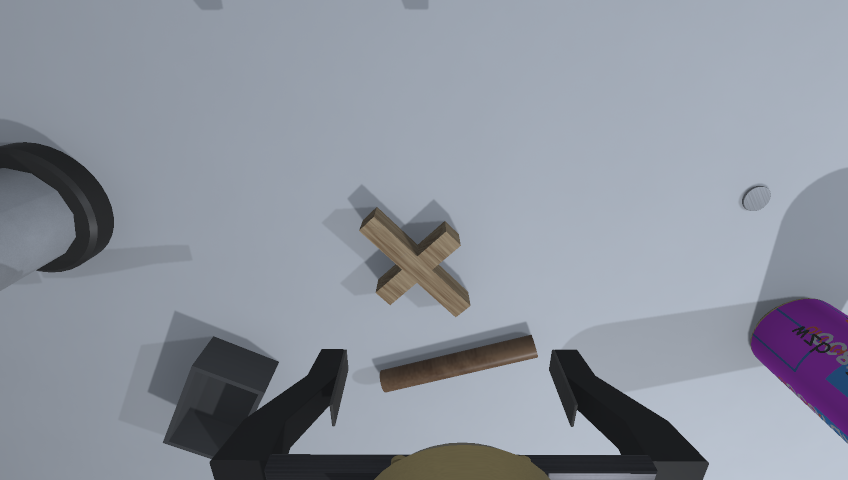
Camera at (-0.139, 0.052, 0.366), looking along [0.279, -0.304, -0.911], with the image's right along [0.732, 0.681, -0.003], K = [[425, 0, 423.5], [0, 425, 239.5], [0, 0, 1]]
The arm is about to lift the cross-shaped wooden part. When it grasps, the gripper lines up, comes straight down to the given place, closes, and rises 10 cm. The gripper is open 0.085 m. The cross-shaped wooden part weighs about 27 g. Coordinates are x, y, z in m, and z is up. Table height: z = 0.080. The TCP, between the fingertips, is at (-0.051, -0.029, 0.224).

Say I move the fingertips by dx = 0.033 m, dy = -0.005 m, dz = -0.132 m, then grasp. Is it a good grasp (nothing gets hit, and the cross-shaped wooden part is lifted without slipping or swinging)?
No.

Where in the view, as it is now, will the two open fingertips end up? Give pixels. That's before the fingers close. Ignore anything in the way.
(408, 266) and (525, 266)

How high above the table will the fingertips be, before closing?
0.011 m
